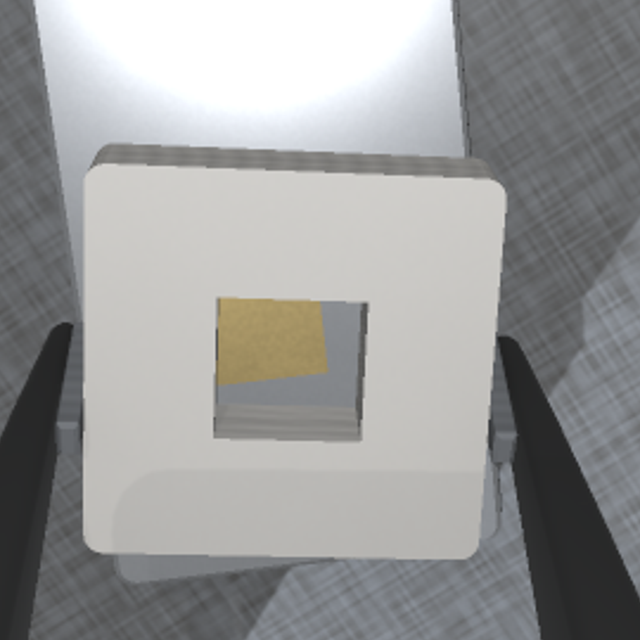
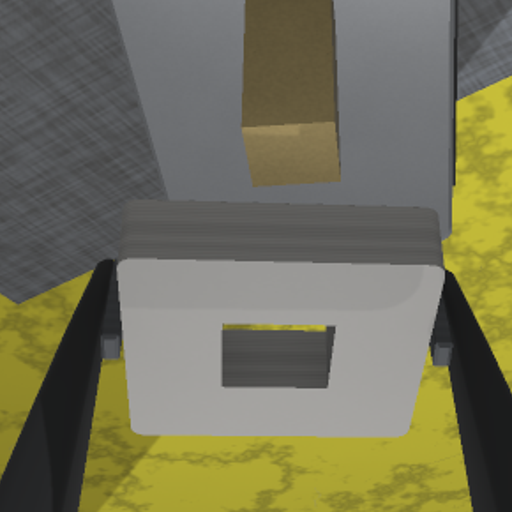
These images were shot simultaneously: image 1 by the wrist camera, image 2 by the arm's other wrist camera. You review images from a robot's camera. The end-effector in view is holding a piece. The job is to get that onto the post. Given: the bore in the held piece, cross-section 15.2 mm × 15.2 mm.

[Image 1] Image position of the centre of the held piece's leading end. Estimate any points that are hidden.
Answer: (288, 339)

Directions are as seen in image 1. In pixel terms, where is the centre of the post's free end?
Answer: (265, 325)

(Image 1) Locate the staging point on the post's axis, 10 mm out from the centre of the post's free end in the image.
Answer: (266, 346)

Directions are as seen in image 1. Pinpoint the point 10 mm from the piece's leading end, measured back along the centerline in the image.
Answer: (290, 370)

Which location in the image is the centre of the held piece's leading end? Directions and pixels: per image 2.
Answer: (276, 298)

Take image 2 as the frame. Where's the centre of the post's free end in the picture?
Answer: (292, 155)

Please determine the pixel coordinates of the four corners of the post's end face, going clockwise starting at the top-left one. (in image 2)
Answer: (241, 127), (334, 121), (340, 181), (252, 187)

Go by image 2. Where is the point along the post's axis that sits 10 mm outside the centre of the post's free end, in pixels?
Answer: (292, 206)

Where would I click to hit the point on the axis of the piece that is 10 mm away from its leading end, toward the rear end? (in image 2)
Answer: (276, 356)

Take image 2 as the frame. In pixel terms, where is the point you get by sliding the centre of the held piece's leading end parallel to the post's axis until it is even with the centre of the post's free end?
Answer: (277, 174)

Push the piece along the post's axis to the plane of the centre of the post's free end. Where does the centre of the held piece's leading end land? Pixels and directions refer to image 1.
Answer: (284, 289)

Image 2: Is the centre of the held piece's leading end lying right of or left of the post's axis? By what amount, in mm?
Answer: Left, 2 mm

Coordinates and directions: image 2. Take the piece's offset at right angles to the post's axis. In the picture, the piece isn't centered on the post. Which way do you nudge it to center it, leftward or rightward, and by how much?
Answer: Rightward, 2 mm

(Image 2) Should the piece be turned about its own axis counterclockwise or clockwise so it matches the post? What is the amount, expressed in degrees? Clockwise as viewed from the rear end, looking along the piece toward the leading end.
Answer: Counterclockwise, 9 deg

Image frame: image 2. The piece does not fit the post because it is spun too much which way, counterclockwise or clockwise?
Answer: clockwise

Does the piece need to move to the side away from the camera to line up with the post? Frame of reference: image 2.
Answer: No

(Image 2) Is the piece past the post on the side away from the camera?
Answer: Yes

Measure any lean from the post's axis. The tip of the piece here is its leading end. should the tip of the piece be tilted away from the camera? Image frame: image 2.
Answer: no

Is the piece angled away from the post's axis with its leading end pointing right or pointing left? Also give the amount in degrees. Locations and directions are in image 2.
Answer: Left, 1 deg

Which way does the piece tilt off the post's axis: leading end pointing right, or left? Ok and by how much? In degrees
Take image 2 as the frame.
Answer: Left, 1 deg
